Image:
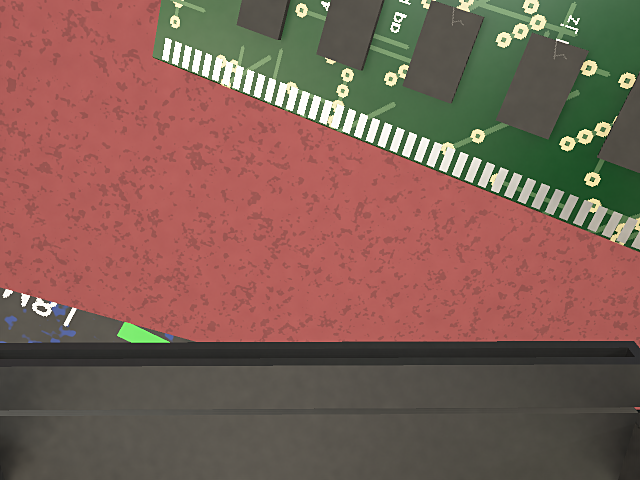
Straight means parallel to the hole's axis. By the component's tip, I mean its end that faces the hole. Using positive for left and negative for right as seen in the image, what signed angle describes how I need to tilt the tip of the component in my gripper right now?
-15.6°
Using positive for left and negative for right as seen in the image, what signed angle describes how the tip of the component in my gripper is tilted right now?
15.6°
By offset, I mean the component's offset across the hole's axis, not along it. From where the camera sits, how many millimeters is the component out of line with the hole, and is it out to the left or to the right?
7.7 mm, to the right
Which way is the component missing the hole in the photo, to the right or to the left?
It's missing it to the right.
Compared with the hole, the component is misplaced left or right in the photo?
Right
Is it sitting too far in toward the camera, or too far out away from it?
Too far out away from it
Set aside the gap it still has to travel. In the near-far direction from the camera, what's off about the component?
It's too far from the camera.
